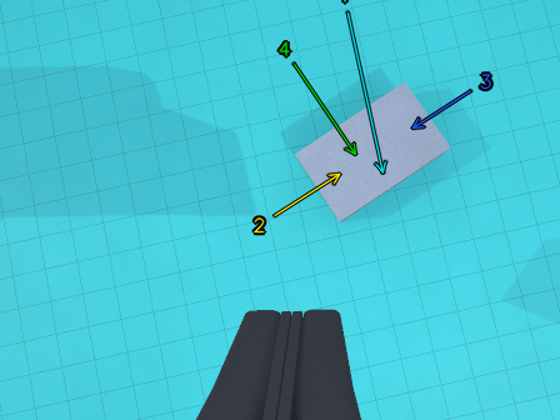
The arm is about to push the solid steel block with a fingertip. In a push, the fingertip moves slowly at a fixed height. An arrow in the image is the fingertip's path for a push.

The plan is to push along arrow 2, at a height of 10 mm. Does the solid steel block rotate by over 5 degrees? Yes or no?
No
